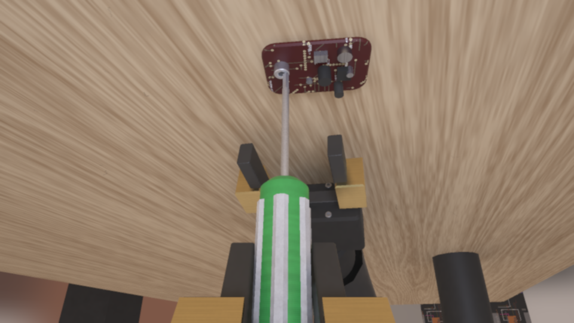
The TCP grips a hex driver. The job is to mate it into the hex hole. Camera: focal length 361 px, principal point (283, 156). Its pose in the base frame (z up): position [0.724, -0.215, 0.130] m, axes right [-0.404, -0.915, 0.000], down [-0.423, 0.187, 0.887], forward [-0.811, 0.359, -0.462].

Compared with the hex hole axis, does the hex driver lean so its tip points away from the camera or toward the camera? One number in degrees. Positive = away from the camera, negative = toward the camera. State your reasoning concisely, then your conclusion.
If it were straight, the hex driver would be seen about 50° from end-on
It's seen about 46° from end-on
Its back end leans 50 - 46 = 4° toward the camera, so its tip points away from the camera
=> 4
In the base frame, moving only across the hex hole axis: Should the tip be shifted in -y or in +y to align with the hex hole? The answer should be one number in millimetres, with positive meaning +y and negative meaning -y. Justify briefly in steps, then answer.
Move right ≈ -2.2 mm, along [-0.40, -0.92, 0.00]
Move away from the camera ≈ 0.1 mm, along [-0.92, 0.40, 0.00]
y: -2.2 × -0.92 + 0.1 × 0.4 = 2.1 mm
=> 2.1
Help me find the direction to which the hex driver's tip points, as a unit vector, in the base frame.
[-0.07, 0.02, -1.00]
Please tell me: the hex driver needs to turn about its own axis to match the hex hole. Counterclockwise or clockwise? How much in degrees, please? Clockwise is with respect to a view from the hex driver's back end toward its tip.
Can't tell exactly from this view: probably between 19 degrees clockwise and 32 degrees counterclockwise. I'd look again from closer, or from another side.
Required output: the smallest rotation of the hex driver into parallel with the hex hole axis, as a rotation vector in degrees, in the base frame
[-1, -4, 0]
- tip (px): (285, 74)
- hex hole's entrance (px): (281, 74)
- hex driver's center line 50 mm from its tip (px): (284, 158)
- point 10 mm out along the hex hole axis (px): (281, 90)
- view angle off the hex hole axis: 50 degrees
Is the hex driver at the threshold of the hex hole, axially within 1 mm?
yes
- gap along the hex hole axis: 0.3 mm
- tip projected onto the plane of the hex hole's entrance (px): (285, 74)
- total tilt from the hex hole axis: 4 degrees
